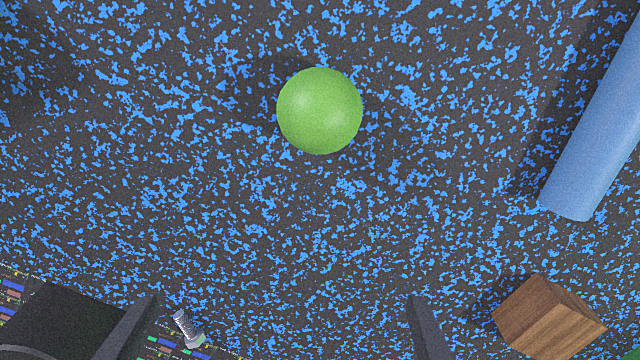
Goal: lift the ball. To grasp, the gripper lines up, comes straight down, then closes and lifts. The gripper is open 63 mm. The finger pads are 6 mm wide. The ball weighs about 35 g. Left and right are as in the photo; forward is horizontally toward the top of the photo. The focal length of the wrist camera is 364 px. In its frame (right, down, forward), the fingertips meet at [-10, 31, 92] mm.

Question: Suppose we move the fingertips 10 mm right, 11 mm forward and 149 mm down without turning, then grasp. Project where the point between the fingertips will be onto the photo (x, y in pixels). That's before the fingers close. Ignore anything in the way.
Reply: [321, 105]

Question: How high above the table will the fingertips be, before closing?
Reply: 7 mm

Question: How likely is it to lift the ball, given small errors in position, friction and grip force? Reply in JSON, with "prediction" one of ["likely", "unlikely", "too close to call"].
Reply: {"prediction": "likely"}

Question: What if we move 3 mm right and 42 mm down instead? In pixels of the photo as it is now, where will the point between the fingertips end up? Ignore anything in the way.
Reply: [302, 214]
